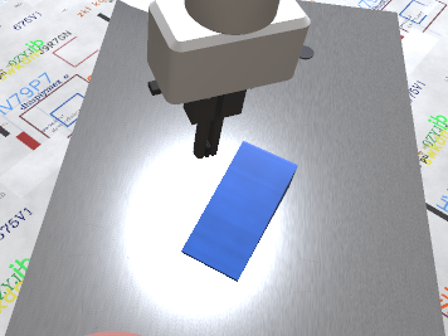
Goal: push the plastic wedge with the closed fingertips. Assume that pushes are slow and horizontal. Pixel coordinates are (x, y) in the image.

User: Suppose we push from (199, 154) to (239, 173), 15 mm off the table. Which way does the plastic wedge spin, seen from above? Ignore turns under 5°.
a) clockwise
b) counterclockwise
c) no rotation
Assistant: a
